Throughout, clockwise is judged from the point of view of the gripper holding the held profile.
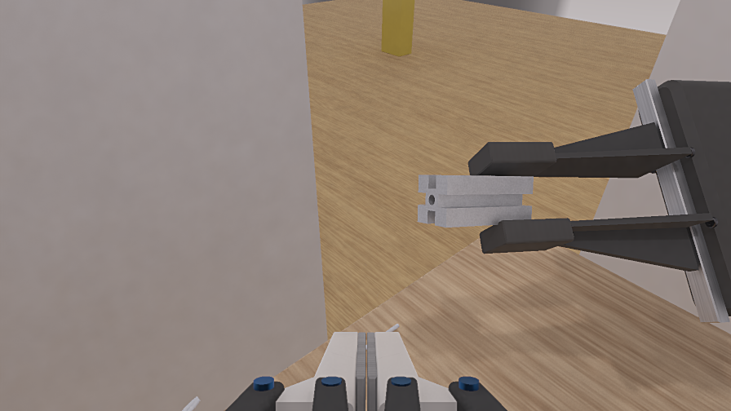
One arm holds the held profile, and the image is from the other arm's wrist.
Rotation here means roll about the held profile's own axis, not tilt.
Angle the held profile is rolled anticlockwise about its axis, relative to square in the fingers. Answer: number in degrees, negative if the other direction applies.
21
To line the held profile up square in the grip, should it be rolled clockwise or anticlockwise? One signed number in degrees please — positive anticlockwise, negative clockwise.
-21
